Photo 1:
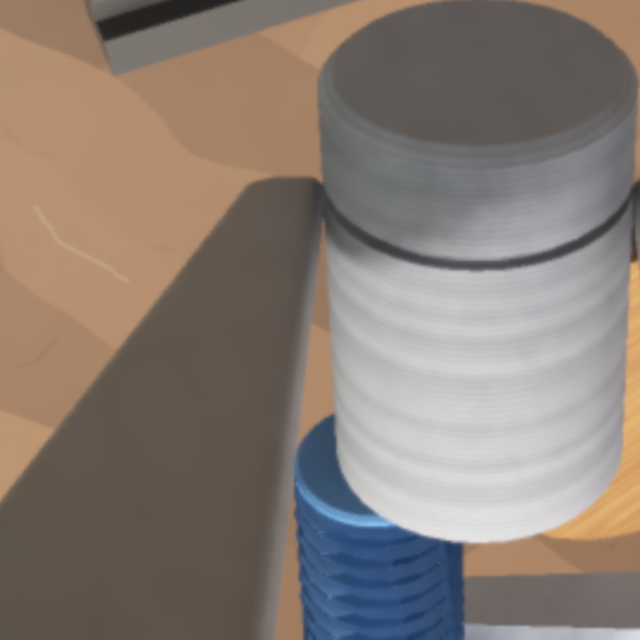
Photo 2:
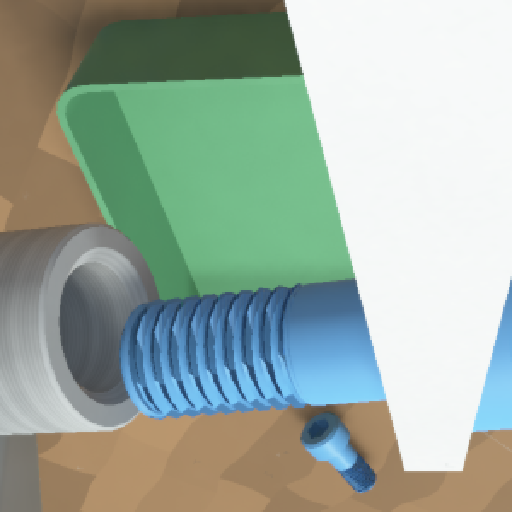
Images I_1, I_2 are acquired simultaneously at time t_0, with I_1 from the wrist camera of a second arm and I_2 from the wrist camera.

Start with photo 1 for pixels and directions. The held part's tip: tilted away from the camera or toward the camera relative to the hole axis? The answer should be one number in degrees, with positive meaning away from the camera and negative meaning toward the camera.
-2

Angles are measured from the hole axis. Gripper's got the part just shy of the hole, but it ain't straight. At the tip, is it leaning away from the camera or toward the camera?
Toward

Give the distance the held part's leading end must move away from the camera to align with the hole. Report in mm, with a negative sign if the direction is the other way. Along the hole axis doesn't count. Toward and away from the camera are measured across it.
+0.8

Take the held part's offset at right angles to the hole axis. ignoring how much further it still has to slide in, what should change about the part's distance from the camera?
make it farther
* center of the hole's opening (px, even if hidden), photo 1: (480, 442)
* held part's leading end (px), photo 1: (377, 456)
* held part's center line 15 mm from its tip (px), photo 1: (383, 608)
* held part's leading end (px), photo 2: (150, 360)
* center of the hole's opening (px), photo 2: (109, 326)
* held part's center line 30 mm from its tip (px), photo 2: (436, 332)
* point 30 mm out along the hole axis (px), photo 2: (406, 304)
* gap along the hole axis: 0.4 mm
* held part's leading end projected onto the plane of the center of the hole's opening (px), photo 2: (147, 360)
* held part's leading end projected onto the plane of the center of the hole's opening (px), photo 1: (377, 453)
